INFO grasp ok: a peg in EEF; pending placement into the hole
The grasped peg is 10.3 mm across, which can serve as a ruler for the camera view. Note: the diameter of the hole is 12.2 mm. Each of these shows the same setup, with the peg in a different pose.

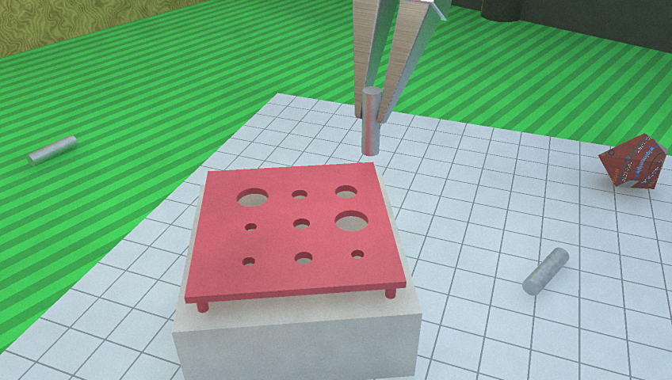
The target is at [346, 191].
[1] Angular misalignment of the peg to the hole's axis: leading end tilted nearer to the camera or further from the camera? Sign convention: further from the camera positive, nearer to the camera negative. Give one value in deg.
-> 0

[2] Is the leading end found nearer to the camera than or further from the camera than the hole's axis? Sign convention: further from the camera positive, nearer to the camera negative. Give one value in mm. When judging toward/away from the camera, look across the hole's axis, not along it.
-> +29.5
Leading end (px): [370, 151]

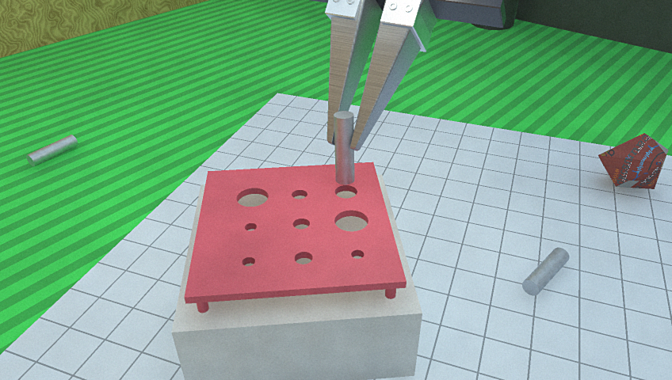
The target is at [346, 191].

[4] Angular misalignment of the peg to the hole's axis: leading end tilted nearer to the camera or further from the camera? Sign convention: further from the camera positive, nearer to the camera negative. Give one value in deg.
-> -5

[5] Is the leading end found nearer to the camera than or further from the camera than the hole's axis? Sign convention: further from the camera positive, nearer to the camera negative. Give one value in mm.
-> +5.8
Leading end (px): [345, 180]

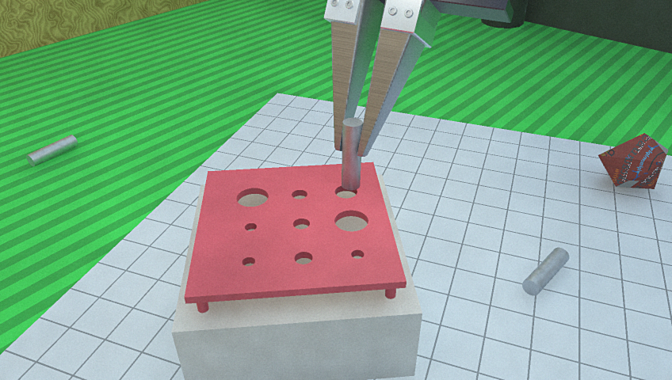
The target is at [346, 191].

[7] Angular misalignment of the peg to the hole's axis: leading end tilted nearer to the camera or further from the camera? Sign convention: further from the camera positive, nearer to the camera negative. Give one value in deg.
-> -2

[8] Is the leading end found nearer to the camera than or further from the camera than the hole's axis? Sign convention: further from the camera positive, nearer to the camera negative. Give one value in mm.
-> +5.7
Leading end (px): [350, 185]

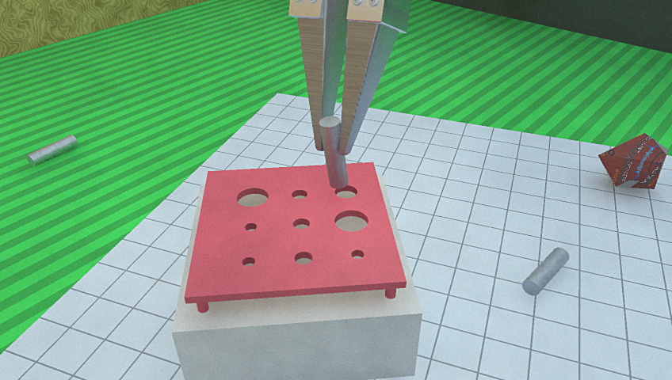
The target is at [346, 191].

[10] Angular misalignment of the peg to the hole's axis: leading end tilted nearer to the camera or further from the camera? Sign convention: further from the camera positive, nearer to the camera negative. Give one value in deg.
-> +4

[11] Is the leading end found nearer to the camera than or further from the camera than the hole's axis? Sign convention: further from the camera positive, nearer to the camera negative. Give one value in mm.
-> -1.0
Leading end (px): [339, 182]

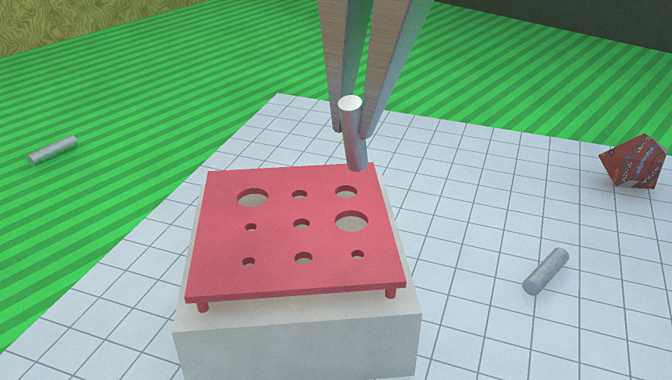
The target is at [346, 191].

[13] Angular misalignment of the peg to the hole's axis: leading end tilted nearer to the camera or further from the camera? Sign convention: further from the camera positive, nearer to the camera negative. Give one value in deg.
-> +14

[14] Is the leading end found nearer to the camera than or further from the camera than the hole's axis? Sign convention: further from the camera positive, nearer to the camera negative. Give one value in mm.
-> -17.8
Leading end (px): [357, 164]

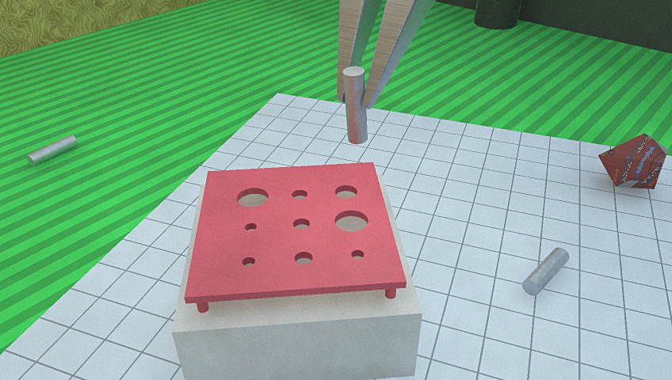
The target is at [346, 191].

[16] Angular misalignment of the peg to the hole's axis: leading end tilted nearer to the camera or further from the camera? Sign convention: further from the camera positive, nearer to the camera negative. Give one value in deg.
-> +3

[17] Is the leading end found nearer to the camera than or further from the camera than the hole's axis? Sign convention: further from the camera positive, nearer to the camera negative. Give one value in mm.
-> +6.1
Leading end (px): [357, 138]

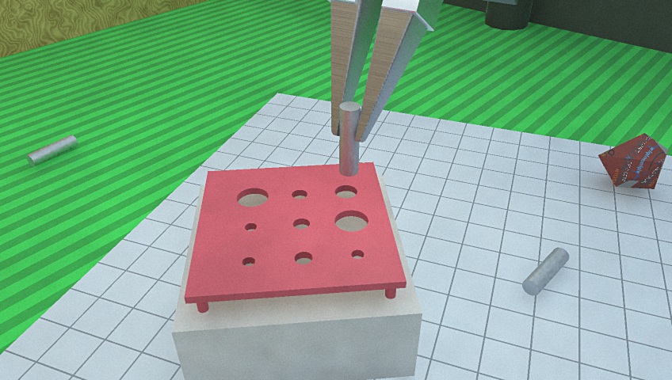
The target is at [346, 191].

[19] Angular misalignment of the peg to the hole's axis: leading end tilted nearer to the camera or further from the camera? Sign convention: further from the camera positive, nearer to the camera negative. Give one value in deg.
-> 0

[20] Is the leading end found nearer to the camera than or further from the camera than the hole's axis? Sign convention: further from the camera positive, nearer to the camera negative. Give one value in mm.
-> +2.5
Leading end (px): [348, 171]

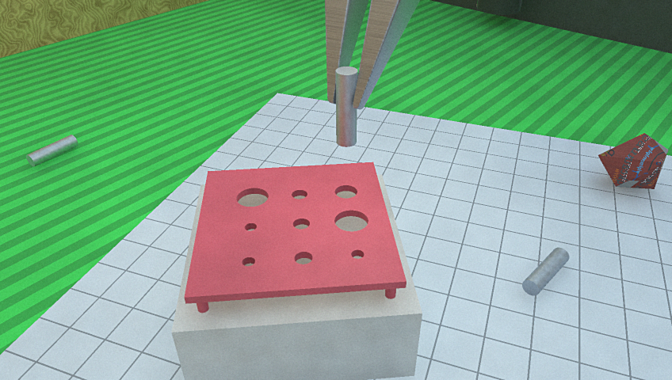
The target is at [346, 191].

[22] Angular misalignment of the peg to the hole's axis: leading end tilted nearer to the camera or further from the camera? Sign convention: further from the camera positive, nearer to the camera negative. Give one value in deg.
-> 0

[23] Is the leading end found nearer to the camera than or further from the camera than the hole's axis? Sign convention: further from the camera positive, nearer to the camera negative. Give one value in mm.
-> 0.0
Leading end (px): [346, 141]
